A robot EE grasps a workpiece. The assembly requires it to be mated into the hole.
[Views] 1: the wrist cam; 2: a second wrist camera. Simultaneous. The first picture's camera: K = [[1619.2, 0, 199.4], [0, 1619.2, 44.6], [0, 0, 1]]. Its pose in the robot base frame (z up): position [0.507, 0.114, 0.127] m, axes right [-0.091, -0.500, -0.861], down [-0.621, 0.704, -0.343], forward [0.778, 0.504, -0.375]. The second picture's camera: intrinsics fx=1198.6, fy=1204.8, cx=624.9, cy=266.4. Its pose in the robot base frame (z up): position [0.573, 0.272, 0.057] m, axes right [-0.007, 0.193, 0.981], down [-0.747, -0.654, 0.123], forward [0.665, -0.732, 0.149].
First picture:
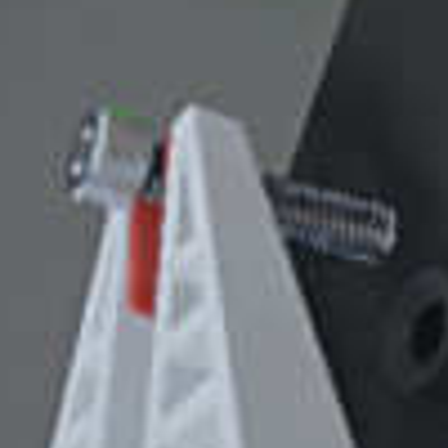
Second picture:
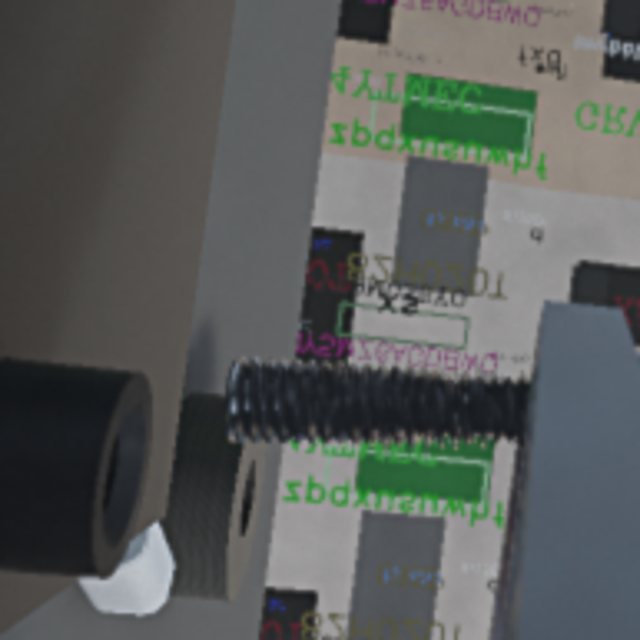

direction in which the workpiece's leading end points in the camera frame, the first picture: [0.91, 0.28, 0.31]
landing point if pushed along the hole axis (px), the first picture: x=419, y=250
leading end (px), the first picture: x=382, y=236
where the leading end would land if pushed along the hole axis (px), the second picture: x=163, y=392
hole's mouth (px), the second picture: x=125, y=474
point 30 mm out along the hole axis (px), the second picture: x=606, y=519
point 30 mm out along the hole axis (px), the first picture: x=153, y=239
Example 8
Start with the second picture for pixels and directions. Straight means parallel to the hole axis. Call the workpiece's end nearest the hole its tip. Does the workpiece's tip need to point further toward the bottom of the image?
No
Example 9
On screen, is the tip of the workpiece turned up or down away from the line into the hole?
down
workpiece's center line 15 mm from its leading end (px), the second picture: x=455, y=407
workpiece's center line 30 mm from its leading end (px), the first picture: x=106, y=158
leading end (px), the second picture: x=234, y=399
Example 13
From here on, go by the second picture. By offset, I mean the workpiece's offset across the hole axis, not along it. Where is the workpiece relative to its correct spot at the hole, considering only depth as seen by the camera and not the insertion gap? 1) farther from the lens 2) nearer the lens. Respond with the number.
1
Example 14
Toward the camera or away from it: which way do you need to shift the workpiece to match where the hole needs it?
Toward
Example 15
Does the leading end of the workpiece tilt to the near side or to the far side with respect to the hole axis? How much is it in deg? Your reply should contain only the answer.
far side, 4.2°
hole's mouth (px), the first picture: x=418, y=329
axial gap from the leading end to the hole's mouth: 4.7 mm
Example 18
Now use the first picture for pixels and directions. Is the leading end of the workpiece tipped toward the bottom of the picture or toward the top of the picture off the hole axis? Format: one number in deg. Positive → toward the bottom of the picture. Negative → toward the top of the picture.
-3.7
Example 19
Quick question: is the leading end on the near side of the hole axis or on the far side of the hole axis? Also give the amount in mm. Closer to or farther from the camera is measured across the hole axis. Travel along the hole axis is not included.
far side, 4.5 mm
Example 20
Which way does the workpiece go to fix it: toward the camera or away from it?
Toward the camera, 4.5 mm.
